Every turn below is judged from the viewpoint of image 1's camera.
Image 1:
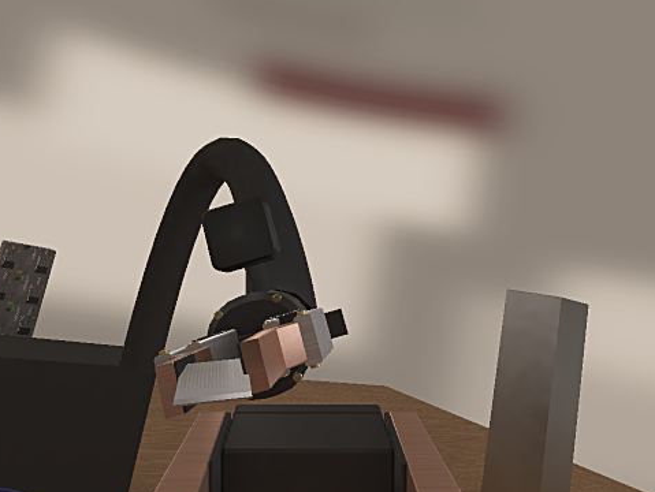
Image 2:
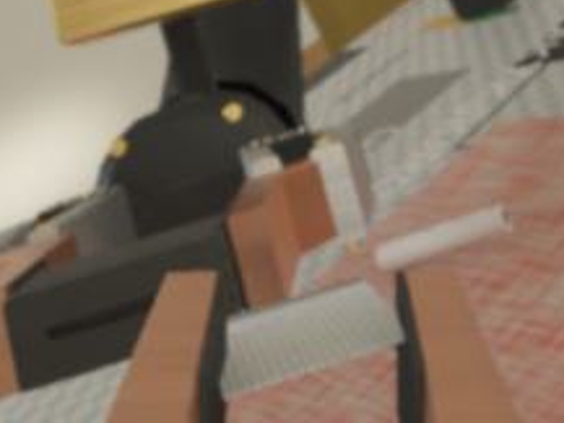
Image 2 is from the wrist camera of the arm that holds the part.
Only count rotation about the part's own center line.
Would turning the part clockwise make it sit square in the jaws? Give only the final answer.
No

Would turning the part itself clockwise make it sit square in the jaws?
No
